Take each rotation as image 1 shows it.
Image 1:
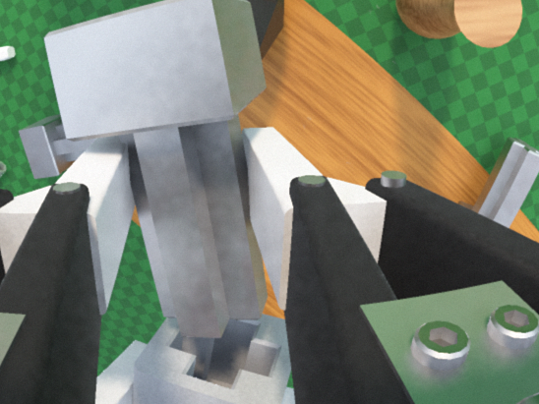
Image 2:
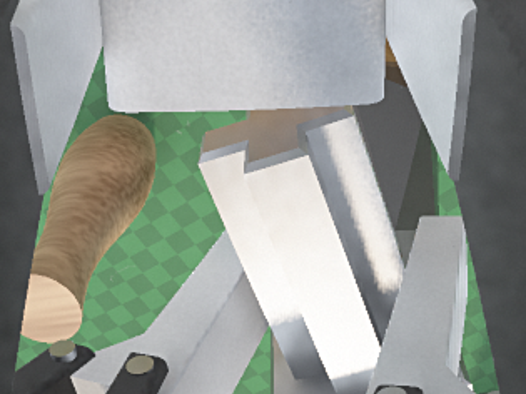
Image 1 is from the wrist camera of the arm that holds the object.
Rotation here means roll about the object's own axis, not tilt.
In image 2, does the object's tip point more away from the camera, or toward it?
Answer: Toward
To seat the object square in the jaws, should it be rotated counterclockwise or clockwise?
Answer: Counterclockwise
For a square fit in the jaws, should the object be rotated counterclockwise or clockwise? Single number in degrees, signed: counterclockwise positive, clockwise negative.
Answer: 20
